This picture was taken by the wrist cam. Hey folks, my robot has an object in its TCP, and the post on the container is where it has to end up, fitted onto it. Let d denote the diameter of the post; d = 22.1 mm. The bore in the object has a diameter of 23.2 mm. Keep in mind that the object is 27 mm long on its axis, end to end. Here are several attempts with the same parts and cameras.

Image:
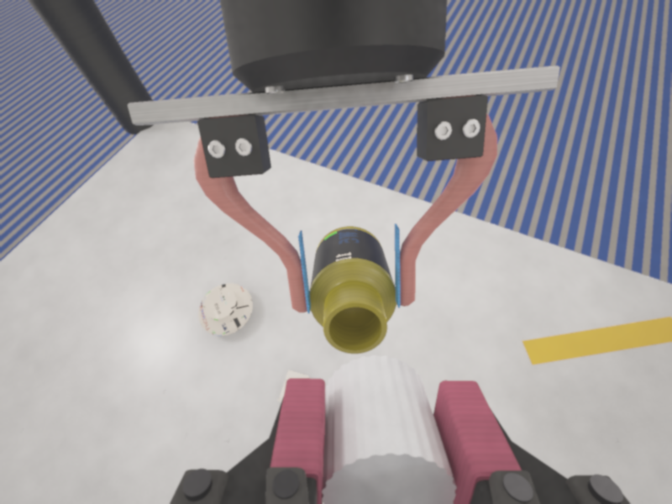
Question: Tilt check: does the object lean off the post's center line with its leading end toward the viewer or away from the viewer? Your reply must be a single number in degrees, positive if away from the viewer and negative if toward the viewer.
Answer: 0
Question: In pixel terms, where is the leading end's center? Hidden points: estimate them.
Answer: [374, 394]
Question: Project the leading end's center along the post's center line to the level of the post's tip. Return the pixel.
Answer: [367, 343]
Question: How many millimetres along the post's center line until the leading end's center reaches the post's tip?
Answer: 21.9 mm

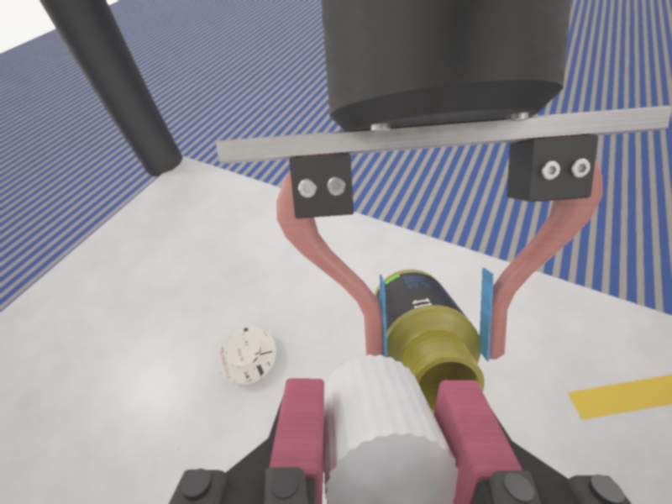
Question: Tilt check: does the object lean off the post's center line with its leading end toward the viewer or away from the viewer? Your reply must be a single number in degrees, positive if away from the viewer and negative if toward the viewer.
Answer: 1
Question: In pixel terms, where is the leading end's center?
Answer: [370, 398]
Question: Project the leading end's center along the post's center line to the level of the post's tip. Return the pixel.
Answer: [368, 387]
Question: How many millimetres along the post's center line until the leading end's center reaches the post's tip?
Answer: 4.6 mm

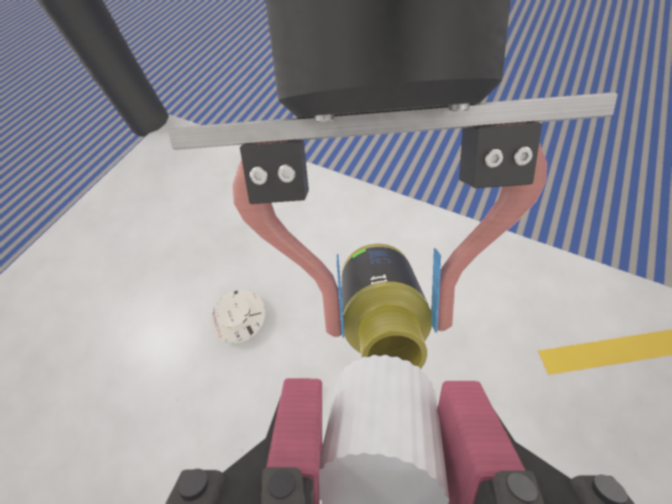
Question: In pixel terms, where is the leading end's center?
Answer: [384, 394]
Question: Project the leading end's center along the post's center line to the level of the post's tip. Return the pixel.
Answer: [378, 354]
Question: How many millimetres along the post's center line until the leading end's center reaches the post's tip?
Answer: 16.2 mm

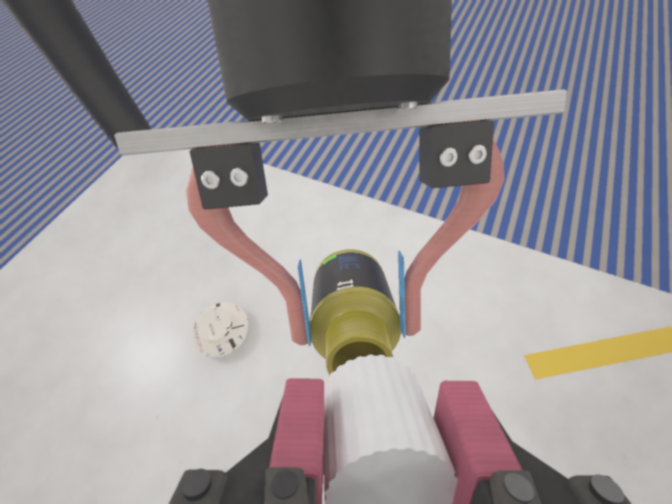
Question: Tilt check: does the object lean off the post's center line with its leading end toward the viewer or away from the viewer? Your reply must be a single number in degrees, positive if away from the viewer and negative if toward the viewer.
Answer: 1
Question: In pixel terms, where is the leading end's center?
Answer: [370, 395]
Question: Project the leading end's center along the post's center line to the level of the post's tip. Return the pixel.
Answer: [366, 364]
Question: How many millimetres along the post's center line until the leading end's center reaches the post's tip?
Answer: 12.5 mm

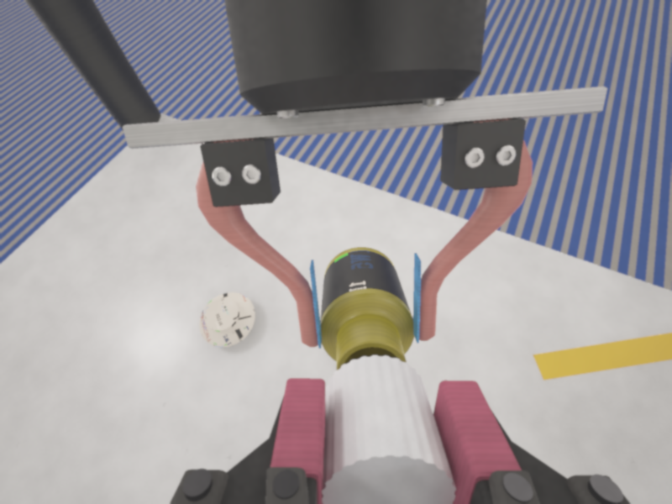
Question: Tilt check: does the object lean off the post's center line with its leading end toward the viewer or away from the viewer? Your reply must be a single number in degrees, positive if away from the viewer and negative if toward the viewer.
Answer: 0
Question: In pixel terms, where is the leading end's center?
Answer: [374, 393]
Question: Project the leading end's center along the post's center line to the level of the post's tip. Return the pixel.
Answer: [371, 370]
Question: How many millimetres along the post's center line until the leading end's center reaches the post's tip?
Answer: 9.1 mm

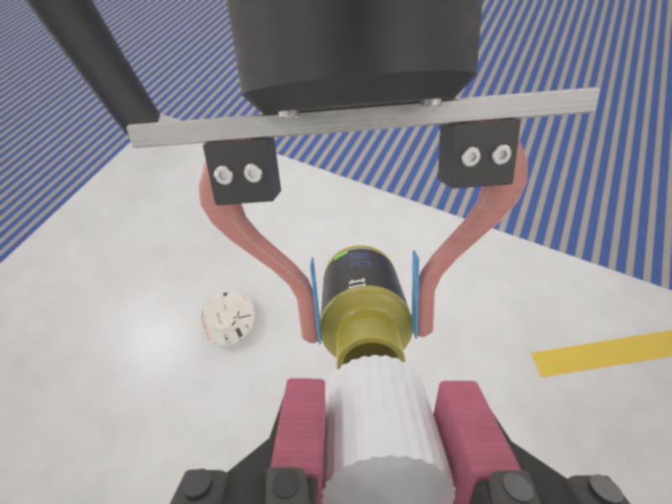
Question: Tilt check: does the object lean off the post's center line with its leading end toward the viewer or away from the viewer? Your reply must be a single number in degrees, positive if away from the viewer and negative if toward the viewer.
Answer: 0
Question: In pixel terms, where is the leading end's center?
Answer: [374, 393]
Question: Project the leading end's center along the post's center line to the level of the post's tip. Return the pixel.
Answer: [371, 364]
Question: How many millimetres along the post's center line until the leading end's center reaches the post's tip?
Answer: 11.3 mm
